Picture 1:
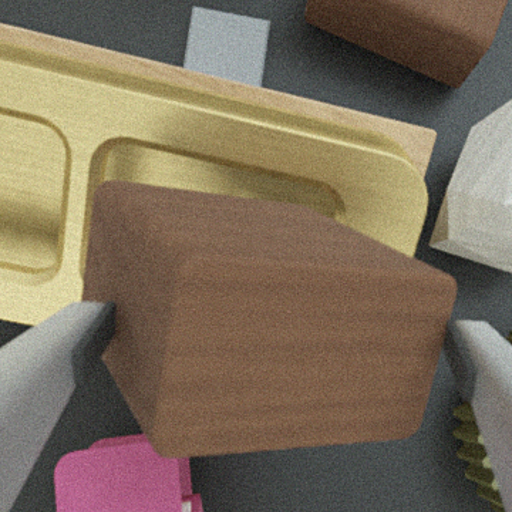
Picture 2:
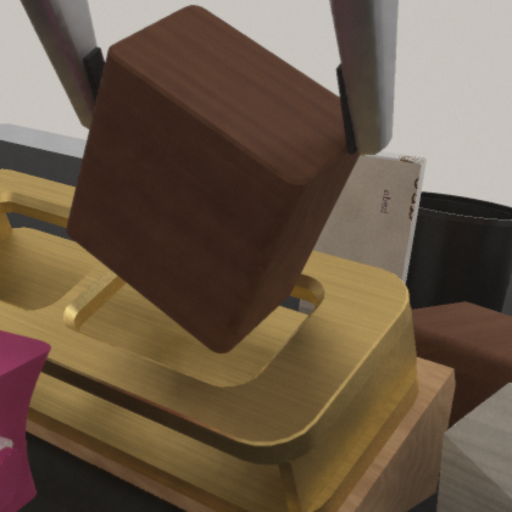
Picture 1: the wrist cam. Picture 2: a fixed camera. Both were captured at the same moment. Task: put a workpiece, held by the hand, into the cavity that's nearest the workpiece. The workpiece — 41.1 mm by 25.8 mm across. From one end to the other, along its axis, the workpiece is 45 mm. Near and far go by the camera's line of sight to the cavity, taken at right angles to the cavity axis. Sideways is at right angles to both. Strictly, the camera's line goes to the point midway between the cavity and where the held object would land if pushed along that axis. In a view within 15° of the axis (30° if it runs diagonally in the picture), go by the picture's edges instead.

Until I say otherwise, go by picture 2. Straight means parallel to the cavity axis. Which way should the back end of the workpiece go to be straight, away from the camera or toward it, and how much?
Away from the camera, 16 degrees.
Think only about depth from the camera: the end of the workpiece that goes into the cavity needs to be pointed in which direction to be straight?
Toward the camera
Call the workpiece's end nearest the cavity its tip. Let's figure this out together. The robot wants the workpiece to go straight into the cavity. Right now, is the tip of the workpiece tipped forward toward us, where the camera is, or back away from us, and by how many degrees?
Back away from us, 16 degrees.
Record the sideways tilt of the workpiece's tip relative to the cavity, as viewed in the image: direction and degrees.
Left, 23°
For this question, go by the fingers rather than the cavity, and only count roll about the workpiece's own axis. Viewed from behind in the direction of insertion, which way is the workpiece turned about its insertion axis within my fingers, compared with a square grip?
Clockwise
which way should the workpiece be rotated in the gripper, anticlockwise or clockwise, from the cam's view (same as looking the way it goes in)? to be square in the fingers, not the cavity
anticlockwise
